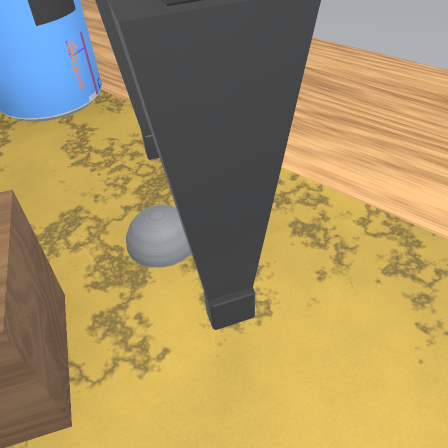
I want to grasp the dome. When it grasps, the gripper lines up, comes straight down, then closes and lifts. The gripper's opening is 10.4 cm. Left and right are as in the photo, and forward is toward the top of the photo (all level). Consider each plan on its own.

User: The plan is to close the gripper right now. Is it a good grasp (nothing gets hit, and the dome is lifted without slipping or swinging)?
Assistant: No

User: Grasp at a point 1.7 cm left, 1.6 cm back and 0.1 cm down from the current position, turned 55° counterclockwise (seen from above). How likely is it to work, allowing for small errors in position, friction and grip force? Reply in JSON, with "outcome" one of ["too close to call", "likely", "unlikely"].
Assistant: {"outcome": "unlikely"}

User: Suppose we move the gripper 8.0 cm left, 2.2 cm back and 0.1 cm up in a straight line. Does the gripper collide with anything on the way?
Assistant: Yes
